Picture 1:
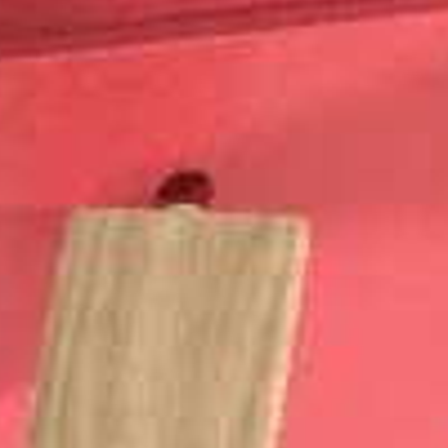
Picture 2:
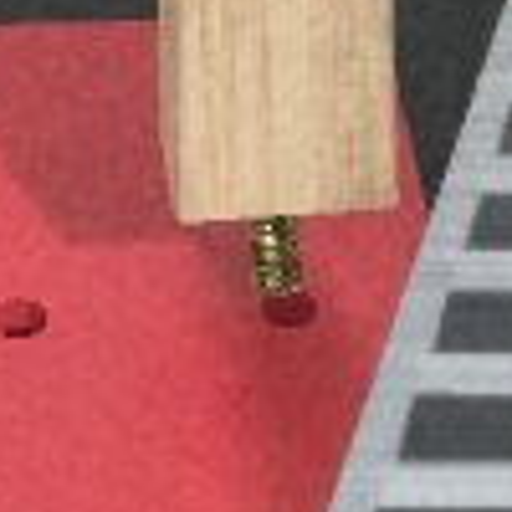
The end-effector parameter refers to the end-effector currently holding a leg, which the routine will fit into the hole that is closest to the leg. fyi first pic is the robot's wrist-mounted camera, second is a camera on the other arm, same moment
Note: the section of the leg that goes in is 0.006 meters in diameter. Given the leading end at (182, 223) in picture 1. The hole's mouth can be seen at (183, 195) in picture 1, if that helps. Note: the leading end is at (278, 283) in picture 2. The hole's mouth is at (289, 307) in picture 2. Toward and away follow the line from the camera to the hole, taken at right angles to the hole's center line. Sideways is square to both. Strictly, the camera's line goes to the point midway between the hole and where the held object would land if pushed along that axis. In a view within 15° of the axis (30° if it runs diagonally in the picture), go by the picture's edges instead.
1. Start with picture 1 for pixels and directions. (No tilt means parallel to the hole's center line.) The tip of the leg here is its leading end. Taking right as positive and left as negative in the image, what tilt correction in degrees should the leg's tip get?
-13°

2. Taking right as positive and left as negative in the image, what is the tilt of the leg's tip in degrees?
13°

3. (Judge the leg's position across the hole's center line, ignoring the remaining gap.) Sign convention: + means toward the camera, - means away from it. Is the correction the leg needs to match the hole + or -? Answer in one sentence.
The correction is +.

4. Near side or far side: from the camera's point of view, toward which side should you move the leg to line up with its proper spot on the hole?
Near side
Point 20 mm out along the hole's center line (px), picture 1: (210, 294)
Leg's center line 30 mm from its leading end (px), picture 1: (154, 388)
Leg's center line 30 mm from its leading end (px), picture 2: (273, 48)
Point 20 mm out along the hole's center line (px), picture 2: (298, 176)
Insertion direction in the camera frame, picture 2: [-0.04, 0.84, 0.54]
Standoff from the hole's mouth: 3.4 mm
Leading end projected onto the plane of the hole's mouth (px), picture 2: (276, 305)
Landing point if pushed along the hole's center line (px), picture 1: (178, 207)
